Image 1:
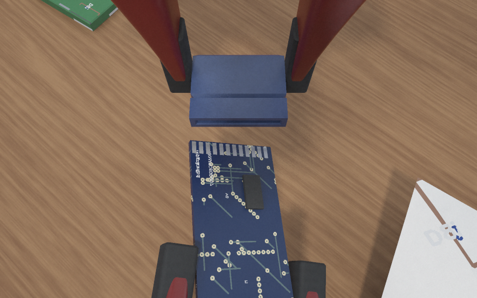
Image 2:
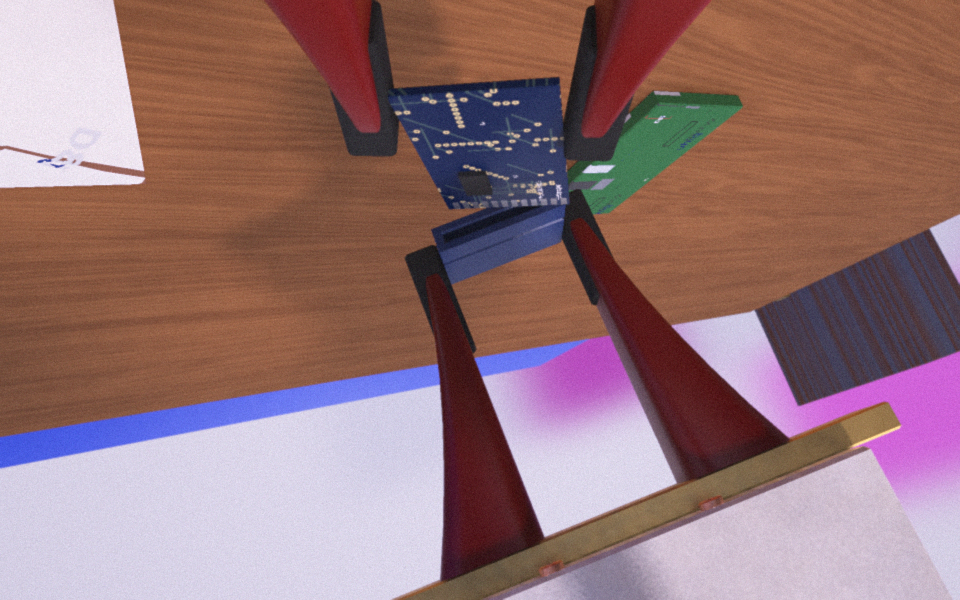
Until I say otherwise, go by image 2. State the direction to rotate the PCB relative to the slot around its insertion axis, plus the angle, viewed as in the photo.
counterclockwise, 22°

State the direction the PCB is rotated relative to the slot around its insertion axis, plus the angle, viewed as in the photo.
clockwise, 22°

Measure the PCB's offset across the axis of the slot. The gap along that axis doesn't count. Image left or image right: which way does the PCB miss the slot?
Image right

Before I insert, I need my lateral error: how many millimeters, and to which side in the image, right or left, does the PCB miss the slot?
2 mm, right

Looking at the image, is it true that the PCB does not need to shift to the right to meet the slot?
Yes

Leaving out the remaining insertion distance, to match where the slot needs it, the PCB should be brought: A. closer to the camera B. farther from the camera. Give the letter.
B

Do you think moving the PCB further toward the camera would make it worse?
Yes

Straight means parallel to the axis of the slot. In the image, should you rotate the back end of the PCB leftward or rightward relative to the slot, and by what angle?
Rightward, 5°

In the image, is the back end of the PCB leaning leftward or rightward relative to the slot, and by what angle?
Leftward, 5°

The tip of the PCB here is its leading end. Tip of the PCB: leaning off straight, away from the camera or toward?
Away

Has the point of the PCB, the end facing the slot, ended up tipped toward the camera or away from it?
Away from it

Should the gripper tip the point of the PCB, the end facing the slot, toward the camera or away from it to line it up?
Toward the camera
